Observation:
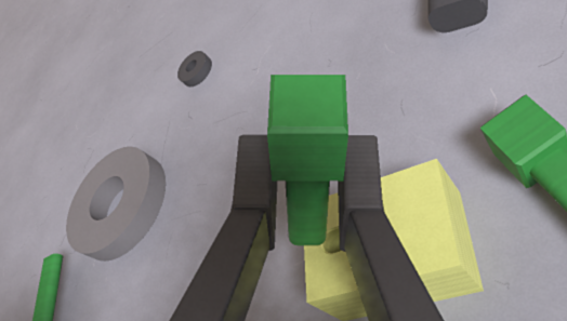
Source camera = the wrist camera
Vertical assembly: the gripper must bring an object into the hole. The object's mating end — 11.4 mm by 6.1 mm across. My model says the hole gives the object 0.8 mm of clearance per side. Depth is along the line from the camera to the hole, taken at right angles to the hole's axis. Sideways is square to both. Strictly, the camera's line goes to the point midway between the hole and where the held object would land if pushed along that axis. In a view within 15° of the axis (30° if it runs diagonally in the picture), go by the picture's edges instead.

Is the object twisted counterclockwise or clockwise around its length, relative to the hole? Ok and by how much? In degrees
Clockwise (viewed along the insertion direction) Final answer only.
3 degrees clockwise

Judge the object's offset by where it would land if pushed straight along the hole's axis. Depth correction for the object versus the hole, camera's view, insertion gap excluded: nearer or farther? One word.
nearer

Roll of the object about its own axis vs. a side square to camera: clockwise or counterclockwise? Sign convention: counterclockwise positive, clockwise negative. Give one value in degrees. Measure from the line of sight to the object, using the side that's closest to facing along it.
0

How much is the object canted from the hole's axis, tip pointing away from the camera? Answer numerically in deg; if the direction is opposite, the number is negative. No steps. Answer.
22

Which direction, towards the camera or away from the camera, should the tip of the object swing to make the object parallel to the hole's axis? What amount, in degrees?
22 degrees towards

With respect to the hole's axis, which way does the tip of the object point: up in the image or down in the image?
Down
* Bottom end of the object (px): [307, 236]
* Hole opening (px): [340, 238]
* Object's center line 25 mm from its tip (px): [307, 192]
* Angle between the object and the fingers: 90 degrees
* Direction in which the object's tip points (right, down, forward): [0.01, 0.53, 0.85]
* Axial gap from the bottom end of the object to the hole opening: 5 mm
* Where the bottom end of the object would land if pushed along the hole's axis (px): [316, 243]
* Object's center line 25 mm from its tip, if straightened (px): [259, 202]
